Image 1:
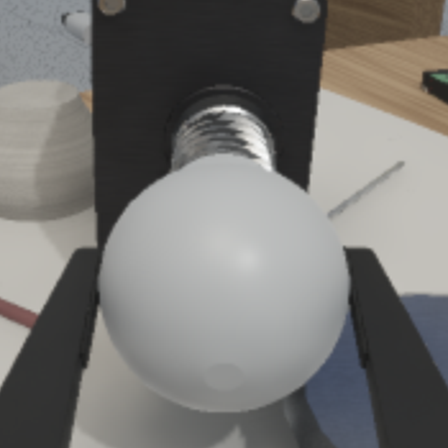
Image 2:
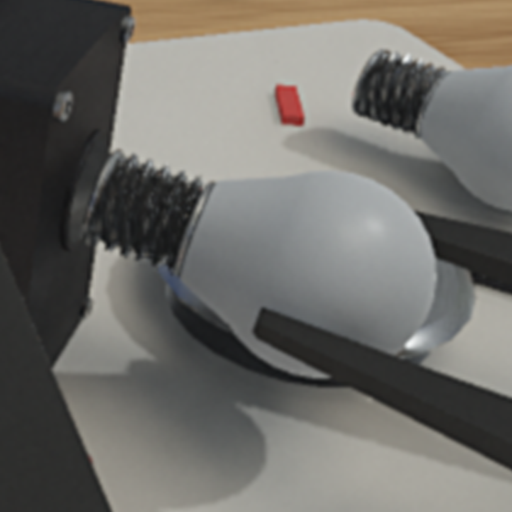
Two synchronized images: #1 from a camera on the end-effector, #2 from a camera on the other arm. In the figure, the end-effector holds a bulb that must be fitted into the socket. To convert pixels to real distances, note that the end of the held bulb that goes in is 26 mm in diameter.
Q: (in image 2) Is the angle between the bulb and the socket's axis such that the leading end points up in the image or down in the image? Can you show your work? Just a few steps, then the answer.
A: Leading end at (99, 194)
50 mm back along its center line: (297, 265)
If it were straight, that would be at (302, 248)
The difference has a component of 18.0 px down in the image
At about 4.24 px/mm, that's 18.0 / 4.24 = 4.2 mm
Its rear end leans asin(4.2 / 50) = 5° that way, so its leading end points up in the image
=> Up
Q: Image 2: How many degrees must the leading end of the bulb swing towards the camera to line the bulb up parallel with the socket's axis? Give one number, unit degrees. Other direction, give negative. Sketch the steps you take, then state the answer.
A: If it were straight, the bulb would be seen about 78° from end-on
It's seen about 81° from end-on
Its rear end leans 81 - 78 = 3° away from the camera, so its leading end points towards the camera
=> -3
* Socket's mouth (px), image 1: (223, 143)
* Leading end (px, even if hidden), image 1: (223, 148)
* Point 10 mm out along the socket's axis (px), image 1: (224, 159)
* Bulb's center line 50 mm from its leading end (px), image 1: (224, 268)
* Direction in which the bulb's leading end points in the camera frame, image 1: [0.00, -0.62, 0.78]
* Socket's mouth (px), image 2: (87, 191)
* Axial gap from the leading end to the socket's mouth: 3.0 mm
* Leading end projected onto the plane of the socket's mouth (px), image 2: (87, 191)
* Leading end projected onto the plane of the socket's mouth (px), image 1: (223, 143)
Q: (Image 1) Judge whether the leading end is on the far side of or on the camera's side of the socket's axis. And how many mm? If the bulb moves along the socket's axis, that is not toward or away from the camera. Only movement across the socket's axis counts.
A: 0.0 mm
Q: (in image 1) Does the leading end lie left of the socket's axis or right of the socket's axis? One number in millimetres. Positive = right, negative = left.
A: 0.0
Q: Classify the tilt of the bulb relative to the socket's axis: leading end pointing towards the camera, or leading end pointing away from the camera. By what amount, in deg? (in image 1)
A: Towards, 6 deg
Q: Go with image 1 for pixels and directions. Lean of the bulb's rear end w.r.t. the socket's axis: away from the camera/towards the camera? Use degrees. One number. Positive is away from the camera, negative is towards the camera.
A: 6
